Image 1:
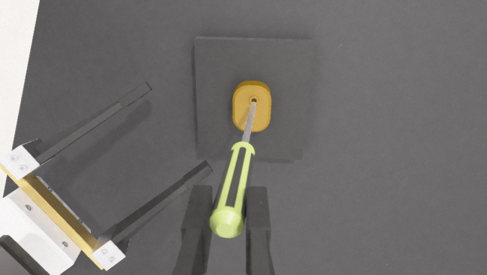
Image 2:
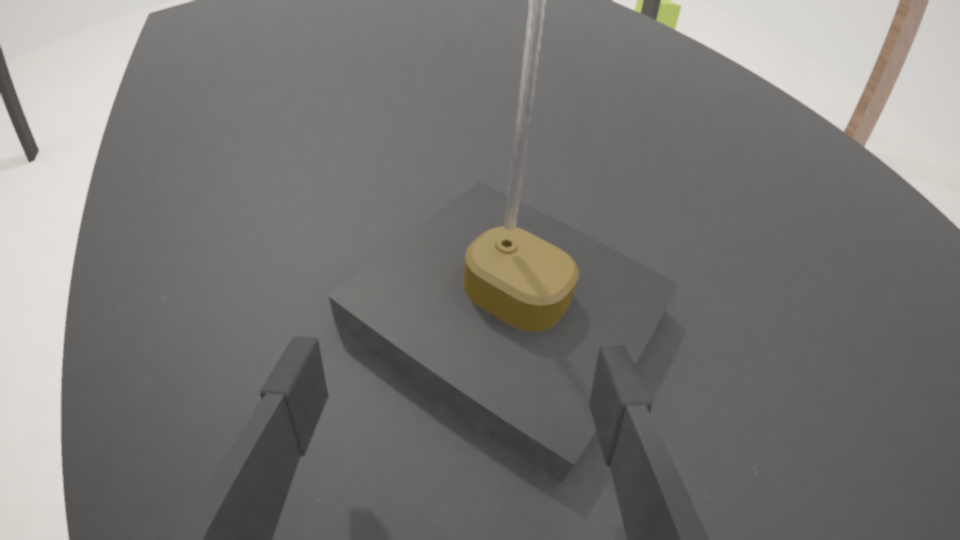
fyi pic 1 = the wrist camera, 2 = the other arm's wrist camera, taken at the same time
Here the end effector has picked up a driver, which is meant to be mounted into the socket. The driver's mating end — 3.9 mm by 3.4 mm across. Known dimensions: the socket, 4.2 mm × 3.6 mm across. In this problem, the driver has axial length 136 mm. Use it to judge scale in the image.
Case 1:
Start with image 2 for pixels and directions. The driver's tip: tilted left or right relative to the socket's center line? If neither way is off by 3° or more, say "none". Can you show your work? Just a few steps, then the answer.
Tip at (509, 227)
50 mm back along its center line: (527, 89)
If it were straight, that would be at (532, 86)
The difference has a component of 4.5 px left
At about 3.79 px/mm, that's 4.5 / 3.79 = 1.2 mm
Its tail end leans asin(1.2 / 50) = 1° that way, so its tip points right
Final answer: none
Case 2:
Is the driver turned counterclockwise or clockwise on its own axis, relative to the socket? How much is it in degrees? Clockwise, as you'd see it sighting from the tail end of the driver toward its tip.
Hard to tell from this view: probably between 26° clockwise and 5° counterclockwise. A closer look or another angle would help.
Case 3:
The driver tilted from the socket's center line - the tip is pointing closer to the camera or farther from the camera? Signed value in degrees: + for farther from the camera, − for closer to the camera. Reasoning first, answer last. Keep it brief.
Tip at (509, 227)
50 mm back along its center line: (527, 89)
If it were straight, that would be at (532, 86)
The difference has a component of 3.1 px closer to the camera
At about 1.45 px/mm, that's 3.1 / 1.45 = 2.1 mm
Its tail end leans asin(2.1 / 50) = 2° that way, so its tip points farther from the camera
Final answer: 2
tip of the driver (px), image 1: (253, 103)
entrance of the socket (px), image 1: (254, 100)
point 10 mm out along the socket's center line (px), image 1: (253, 105)
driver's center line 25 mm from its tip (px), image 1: (251, 115)
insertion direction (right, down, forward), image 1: [0.05, -0.41, 0.91]
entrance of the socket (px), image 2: (506, 243)
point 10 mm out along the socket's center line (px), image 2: (510, 220)
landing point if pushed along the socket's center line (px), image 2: (506, 243)
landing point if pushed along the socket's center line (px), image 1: (254, 100)
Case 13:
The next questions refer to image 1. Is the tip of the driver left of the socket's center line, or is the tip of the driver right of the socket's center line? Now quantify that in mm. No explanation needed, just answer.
0.0 mm
